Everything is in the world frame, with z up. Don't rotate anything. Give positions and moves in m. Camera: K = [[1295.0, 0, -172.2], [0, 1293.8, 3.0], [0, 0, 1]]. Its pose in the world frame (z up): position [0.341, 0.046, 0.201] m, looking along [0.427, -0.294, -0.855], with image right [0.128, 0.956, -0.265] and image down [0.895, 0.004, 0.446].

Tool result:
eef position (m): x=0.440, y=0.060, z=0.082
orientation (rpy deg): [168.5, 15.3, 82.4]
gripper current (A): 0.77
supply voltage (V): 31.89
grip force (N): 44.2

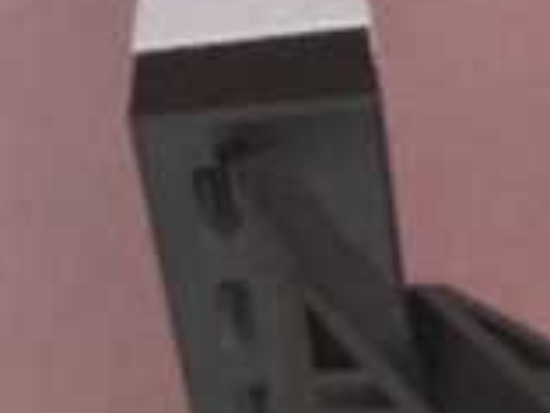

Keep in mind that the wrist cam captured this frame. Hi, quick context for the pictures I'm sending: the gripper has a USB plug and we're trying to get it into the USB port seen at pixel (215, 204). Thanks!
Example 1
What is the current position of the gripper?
x=0.440, y=0.060, z=0.082
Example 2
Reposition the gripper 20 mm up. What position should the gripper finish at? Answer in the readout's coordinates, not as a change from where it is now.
x=0.440, y=0.060, z=0.102
